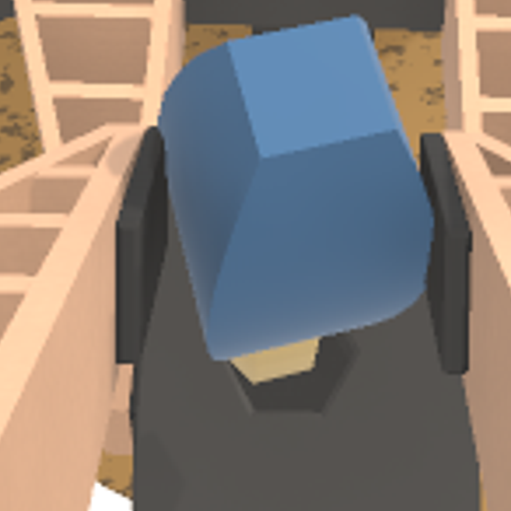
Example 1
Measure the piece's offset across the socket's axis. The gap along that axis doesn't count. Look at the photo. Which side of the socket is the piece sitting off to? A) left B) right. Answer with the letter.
A
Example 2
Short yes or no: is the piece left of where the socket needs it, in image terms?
Yes
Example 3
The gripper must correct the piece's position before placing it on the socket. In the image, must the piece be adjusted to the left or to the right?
To the right
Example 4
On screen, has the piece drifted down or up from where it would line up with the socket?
Up
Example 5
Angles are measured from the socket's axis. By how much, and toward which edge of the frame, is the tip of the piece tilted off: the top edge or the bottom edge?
11° toward the bottom edge
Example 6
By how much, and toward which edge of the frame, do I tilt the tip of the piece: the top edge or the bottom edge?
11° toward the top edge
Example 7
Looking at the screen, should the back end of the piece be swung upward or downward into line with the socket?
downward
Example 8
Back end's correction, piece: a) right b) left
b
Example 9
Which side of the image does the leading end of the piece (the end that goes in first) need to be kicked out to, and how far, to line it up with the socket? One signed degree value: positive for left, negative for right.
-4°
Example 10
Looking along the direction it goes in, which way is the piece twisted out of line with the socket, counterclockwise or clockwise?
It's twisted 16° counterclockwise out of line.
